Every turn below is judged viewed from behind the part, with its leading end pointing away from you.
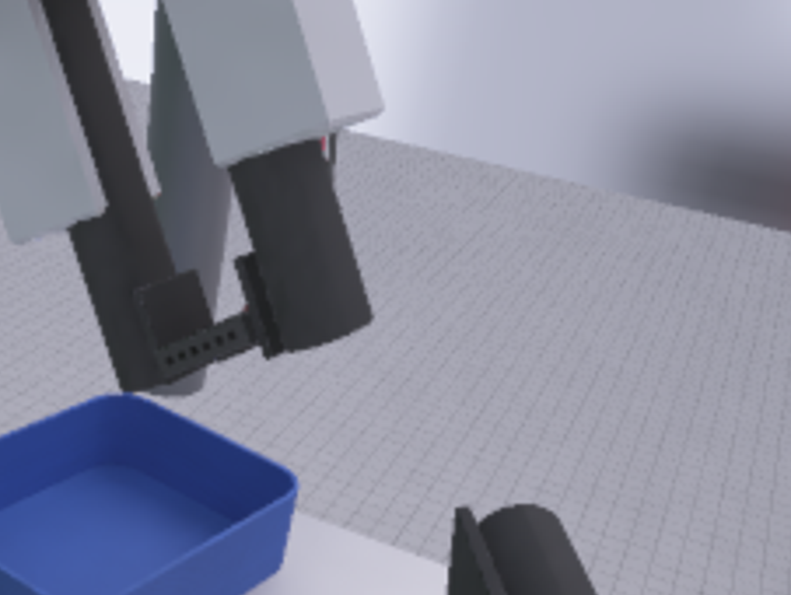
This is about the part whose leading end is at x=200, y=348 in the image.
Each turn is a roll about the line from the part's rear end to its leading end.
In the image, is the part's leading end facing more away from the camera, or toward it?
Toward
